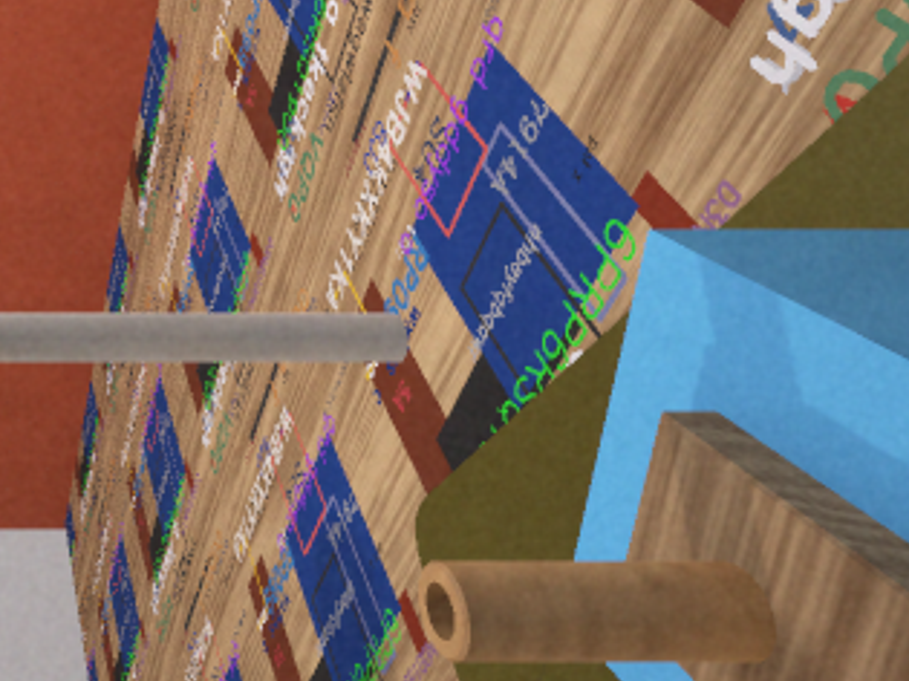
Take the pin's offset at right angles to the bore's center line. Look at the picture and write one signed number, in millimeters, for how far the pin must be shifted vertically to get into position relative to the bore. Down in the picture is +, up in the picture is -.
+26.8 mm
